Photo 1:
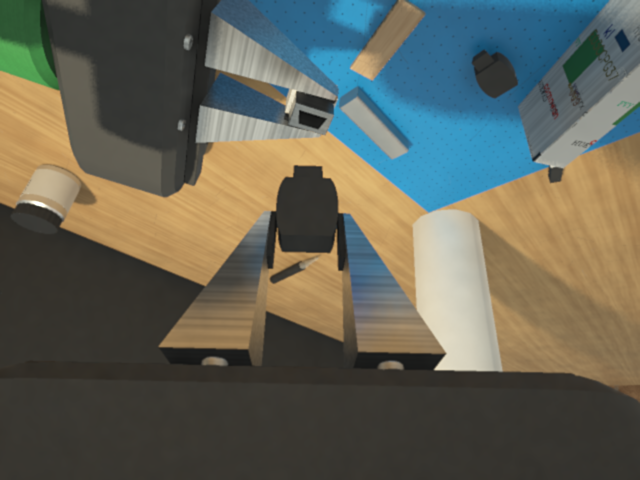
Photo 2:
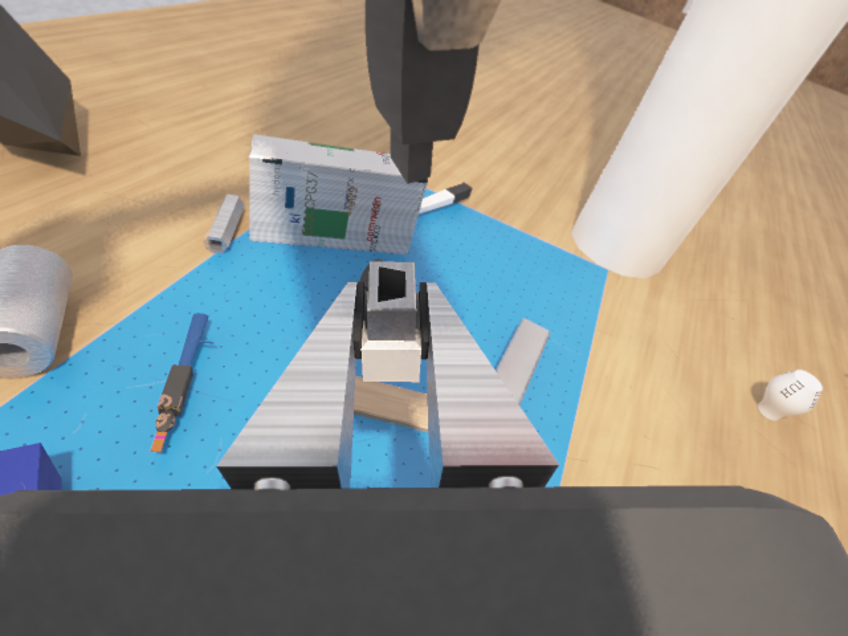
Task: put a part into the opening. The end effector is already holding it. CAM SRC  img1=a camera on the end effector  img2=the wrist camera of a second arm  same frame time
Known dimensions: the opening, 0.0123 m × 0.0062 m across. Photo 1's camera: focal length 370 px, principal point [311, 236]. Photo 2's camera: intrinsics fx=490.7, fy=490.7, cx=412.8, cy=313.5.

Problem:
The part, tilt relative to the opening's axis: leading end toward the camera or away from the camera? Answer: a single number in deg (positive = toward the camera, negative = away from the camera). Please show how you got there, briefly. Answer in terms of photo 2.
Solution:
Leading end at [410, 169]
20 mm back along its center line: [416, 51]
If it were straight, that would be at [415, 51]
The difference has a component of 0.3 px away from the camera
At about 1.99 px/mm, that's 0.3 / 1.99 = 0.2 mm
Its back end leans asin(0.2 / 20) = 1° that way, so its leading end points toward the camera
Final answer: 1
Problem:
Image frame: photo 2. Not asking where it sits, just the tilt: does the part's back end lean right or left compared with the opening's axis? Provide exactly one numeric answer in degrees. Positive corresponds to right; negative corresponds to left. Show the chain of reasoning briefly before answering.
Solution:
Leading end at [410, 169]
20 mm back along its center line: [416, 51]
If it were straight, that would be at [415, 51]
The difference has a component of 1.8 px right
At about 6.37 px/mm, that's 1.8 / 6.37 = 0.3 mm
Its back end leans asin(0.3 / 20) = 1° that way, so its leading end points left
Final answer: 1
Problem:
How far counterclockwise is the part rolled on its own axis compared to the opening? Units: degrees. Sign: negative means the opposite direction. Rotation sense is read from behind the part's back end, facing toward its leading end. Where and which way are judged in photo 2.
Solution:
17
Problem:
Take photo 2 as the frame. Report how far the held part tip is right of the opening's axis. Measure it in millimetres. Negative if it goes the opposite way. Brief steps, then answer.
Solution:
Leading end at [410, 169], opening at [391, 283]
Gap along the axis ≈ 27.6 mm
Pushed straight in, it lands at [406, 282]
Its miss has a component of 14.8 px right
Scale that way ≈ 4.47 px/mm
Offset = 14.8 / 4.47 = 3.3 mm
Final answer: 3.3
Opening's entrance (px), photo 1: [310, 120]
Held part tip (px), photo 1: [308, 170]
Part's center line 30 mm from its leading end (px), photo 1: [306, 232]
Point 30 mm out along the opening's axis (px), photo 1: [309, 167]
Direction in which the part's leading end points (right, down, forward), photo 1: [0.01, -0.78, 0.63]
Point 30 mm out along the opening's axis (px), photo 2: [393, 157]
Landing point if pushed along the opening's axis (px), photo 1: [309, 127]
